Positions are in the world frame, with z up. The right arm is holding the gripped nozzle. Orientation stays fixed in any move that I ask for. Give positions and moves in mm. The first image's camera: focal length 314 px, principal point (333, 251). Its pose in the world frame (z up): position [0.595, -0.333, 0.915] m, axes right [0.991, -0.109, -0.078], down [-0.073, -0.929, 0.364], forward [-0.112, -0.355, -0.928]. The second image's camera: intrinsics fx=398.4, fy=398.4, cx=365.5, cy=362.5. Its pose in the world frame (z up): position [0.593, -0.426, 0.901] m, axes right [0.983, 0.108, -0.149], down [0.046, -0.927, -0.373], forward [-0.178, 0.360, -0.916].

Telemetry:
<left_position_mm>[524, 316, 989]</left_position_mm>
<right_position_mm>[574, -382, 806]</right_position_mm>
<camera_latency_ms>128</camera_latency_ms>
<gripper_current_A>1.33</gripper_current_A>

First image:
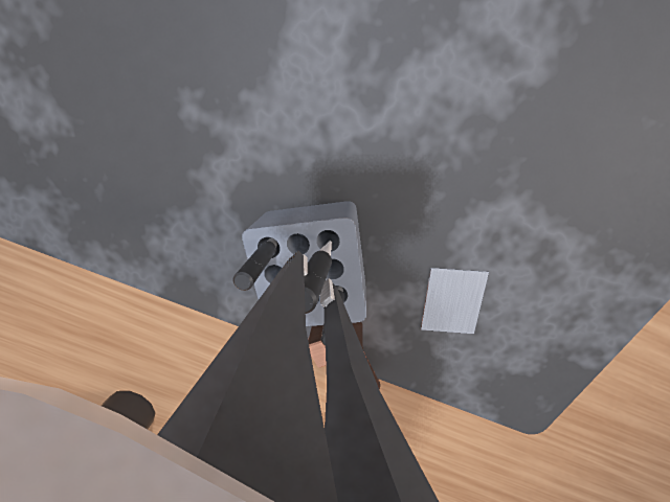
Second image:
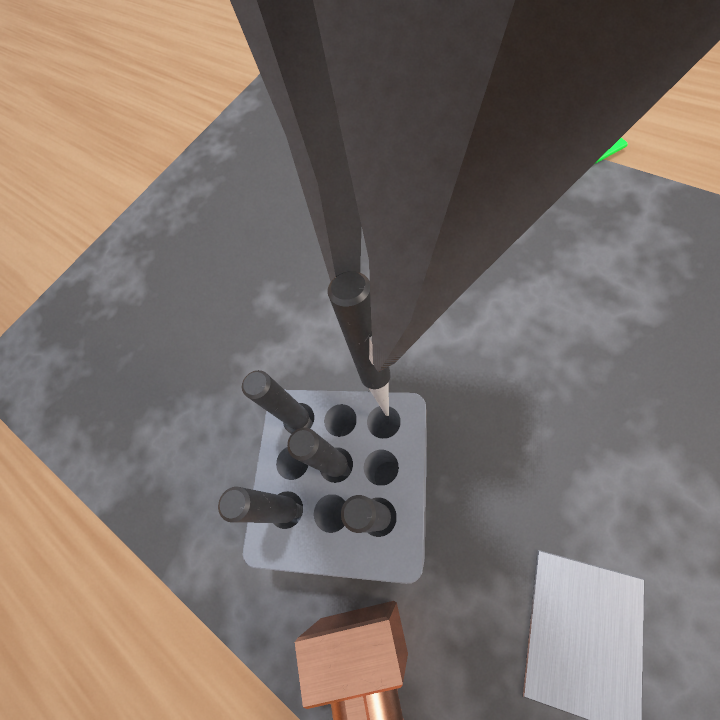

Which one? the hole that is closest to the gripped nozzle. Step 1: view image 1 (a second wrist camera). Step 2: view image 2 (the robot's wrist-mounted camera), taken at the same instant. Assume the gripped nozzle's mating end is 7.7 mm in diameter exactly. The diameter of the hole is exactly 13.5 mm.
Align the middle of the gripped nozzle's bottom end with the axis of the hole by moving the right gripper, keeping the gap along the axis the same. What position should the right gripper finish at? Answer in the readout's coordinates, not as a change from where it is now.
[572, -383, 806]
